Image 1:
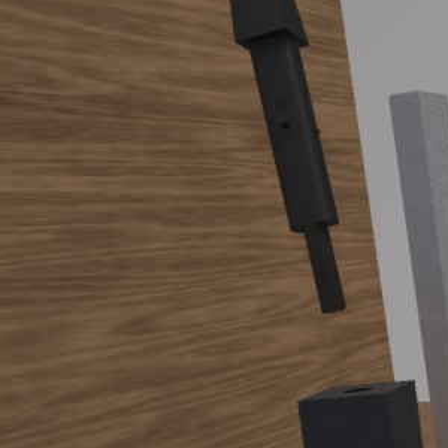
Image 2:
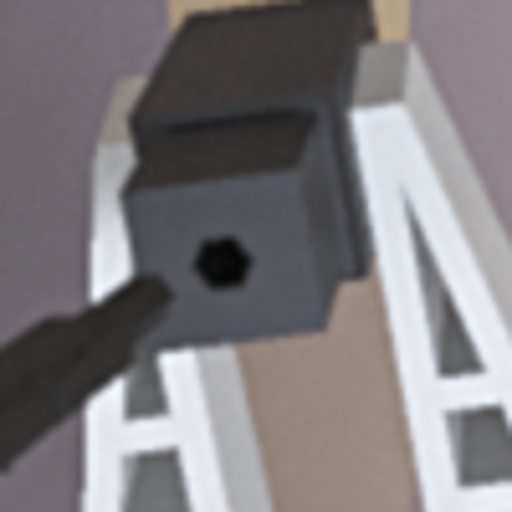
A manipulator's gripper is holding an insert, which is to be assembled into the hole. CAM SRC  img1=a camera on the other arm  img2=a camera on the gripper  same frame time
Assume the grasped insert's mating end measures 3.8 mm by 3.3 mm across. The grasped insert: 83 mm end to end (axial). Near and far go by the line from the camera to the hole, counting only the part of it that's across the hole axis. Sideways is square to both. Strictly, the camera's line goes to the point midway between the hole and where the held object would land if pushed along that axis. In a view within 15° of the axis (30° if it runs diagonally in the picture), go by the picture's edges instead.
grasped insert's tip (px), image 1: (334, 310)
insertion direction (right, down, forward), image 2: [0.02, -0.25, 0.97]
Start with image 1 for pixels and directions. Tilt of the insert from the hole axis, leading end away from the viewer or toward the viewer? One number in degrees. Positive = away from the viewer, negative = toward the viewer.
-10
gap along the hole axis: 11.6 mm
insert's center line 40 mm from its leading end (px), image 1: (273, 45)
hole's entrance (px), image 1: (358, 389)
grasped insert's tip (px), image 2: (150, 297)
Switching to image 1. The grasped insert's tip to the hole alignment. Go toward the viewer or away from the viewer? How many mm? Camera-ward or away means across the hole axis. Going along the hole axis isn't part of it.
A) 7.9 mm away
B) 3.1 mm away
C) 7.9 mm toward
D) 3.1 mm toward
D
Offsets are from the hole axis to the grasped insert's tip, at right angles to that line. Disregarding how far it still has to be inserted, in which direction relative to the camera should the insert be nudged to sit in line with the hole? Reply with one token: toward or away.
toward
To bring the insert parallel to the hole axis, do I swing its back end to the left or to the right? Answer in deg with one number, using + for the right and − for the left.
5
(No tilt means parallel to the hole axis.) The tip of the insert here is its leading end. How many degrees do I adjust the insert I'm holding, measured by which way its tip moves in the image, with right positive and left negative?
-5°
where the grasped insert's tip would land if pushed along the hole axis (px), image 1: (344, 389)
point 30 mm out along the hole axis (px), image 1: (330, 179)
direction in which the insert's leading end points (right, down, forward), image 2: [0.18, -0.14, 0.97]
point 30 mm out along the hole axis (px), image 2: (155, 431)
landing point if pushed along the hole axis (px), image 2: (176, 239)
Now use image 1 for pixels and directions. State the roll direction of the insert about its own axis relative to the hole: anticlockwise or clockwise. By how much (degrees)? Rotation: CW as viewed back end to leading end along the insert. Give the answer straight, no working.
clockwise, 2 deg
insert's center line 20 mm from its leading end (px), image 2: (41, 377)
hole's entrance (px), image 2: (222, 263)
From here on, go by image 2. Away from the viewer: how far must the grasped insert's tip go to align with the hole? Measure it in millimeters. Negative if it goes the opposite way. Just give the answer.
0.3
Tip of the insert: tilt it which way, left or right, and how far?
11° to the left
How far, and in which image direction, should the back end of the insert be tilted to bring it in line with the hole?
11° to the right
